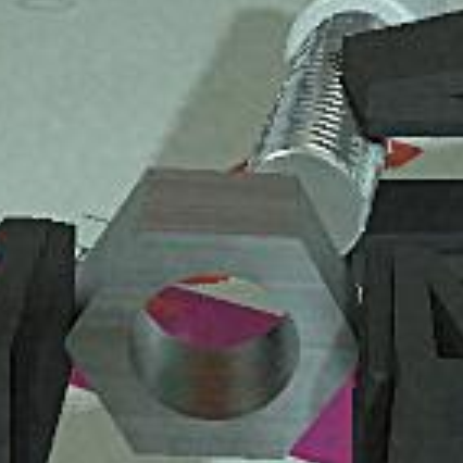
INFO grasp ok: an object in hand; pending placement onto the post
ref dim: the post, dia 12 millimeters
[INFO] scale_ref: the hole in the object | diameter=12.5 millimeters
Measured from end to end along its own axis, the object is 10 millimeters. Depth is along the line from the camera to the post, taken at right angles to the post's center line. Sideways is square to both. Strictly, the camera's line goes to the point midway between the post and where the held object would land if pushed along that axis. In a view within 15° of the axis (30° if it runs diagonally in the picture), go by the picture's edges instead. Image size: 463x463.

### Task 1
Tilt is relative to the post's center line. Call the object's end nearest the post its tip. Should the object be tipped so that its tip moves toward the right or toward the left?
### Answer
Its tip should move toward the right.
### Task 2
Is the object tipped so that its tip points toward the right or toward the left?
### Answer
Its tip points toward the left.
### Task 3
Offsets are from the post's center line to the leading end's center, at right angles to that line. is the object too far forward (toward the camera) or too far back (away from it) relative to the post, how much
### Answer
too far forward, 2.0 mm
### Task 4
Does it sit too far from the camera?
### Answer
No.
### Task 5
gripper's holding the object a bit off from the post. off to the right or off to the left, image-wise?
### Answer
to the left
